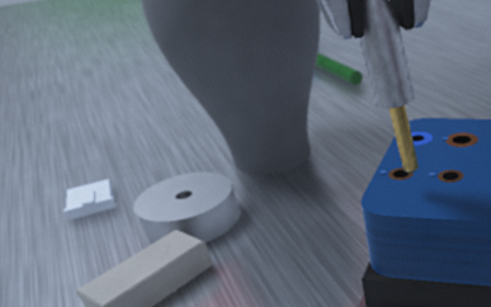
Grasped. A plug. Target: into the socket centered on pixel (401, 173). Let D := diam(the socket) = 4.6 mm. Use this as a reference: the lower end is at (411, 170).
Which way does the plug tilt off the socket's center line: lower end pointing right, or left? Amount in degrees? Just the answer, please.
Right, 8°
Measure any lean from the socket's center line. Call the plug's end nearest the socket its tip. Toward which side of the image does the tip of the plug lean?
Right
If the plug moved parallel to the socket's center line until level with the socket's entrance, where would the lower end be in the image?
(413, 192)
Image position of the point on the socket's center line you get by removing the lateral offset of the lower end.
(399, 152)
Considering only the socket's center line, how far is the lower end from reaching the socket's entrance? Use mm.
7 mm
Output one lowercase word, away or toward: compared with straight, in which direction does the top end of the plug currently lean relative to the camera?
away
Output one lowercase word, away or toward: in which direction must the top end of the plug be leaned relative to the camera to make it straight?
toward
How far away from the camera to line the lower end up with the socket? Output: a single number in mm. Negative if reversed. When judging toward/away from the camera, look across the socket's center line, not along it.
11
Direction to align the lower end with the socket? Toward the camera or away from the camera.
Away
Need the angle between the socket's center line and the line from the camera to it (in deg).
61°
